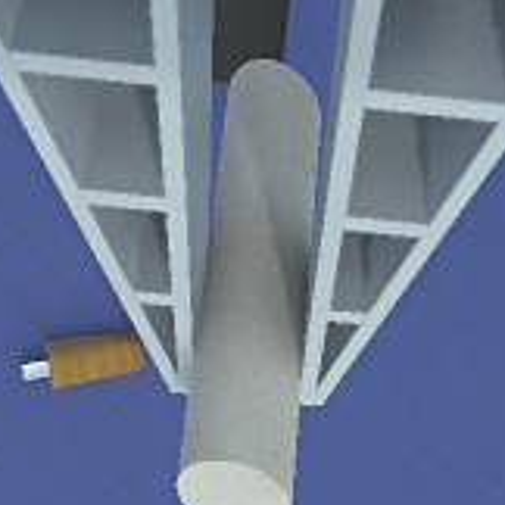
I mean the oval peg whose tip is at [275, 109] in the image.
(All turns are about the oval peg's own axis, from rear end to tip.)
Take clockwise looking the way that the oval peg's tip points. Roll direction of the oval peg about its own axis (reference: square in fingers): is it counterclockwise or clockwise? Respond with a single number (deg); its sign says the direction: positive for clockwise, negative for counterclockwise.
-18
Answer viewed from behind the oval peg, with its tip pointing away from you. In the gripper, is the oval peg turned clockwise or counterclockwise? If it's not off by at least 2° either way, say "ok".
counterclockwise
